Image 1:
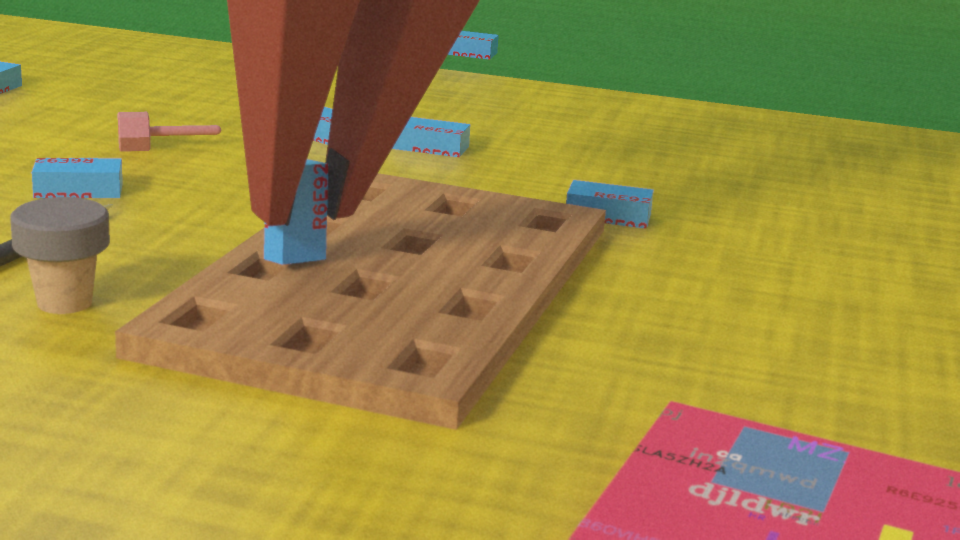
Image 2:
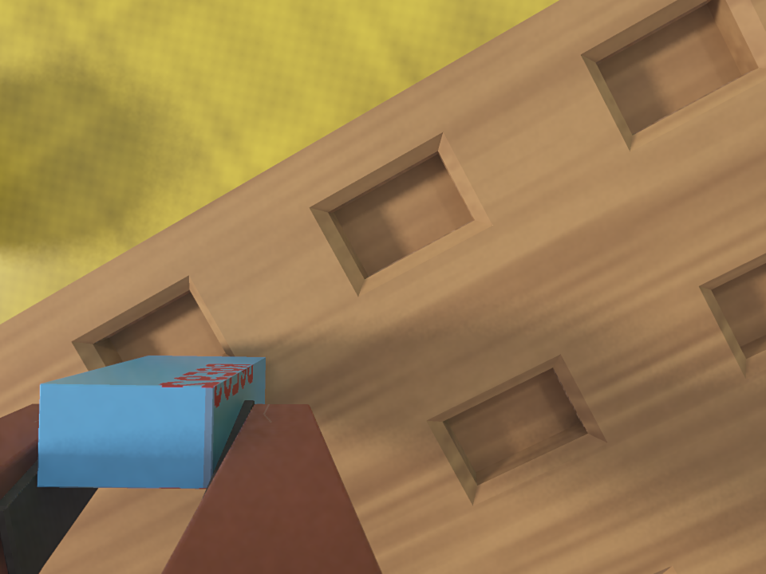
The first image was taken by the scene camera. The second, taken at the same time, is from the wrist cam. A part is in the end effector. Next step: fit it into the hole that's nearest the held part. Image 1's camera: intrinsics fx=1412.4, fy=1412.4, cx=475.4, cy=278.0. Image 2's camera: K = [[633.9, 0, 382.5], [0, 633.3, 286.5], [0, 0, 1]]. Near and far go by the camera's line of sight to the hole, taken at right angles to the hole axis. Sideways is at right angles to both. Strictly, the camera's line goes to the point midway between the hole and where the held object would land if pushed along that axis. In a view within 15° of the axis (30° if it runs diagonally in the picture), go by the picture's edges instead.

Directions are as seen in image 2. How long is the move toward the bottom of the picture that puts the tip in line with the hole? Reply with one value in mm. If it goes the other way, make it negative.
-9.2
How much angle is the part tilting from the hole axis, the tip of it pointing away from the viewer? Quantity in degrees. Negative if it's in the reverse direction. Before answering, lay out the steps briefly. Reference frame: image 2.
If it were straight, the part would be seen about 26° from end-on
It's seen about 16° from end-on
Its rear end leans 26 - 16 = 10° toward the viewer, so its tip points away from the viewer
Answer: 10
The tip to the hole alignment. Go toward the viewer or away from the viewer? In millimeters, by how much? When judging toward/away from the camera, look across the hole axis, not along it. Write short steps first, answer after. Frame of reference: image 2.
Image 2: tip at (207, 390), hole at (153, 351)
Image 1: tip at (295, 259), hole at (262, 265)
Let g be the gap along the axis, d the offset away from image 2's camera, and s the offset downward in image 2
s ≈ 9.2 mm
In image 2 it looks -4.1 mm out along the axis: 0.47 g + 0.88 d - 0.08 s = -4.1
In image 1 it looks 2.0 mm out along the axis: 0.93 g - 0.34 d - 0.15 s = 2.0
Solving: g = 1.9 mm, d = -4.8 mm
Answer: 4.8 mm away
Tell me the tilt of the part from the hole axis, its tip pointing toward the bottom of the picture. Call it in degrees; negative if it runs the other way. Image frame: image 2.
3
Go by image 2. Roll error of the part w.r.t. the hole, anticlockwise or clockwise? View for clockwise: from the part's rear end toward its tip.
clockwise
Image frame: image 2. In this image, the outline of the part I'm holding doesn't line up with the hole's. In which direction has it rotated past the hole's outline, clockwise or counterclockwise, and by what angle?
Clockwise, 29°.
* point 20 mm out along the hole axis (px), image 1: (263, 206)
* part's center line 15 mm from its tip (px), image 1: (296, 213)
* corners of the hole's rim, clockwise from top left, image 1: (234, 272), (259, 253), (290, 259), (266, 278)
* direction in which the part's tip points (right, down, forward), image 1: [-0.05, 0.98, 0.20]
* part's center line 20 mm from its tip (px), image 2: (163, 415)
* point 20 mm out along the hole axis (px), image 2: (78, 388)
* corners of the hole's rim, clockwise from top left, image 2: (86, 346), (184, 291), (222, 356), (123, 409)
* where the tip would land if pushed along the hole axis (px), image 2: (211, 387)
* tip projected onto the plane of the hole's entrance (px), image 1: (295, 264)
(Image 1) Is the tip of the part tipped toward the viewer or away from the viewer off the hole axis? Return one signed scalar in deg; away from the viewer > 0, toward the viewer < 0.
-10
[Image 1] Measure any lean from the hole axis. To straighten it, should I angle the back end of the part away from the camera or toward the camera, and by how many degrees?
Toward the camera, 10 degrees
